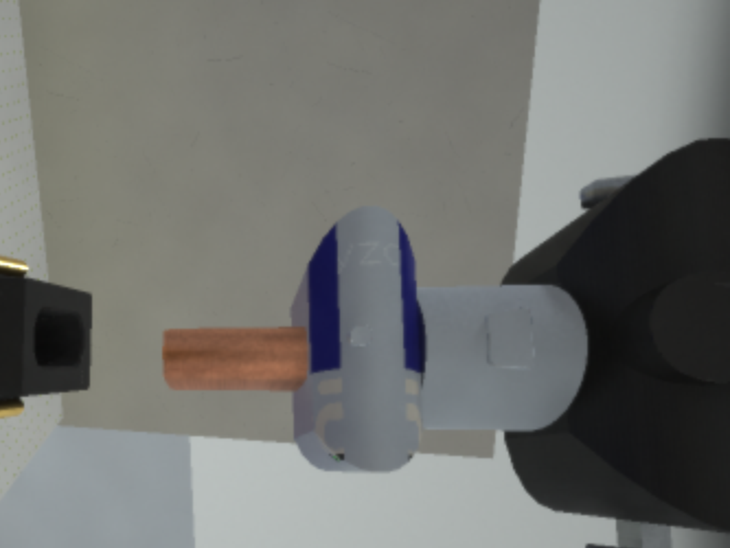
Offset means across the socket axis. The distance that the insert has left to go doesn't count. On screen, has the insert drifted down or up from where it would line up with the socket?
Down

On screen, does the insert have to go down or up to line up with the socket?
Up

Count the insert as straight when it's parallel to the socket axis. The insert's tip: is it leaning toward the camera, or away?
toward

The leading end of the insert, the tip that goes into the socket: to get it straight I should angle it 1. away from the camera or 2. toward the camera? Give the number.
1

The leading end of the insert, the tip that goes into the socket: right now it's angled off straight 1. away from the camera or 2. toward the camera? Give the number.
2

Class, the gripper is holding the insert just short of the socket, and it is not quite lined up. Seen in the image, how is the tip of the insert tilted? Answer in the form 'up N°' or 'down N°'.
down 2°
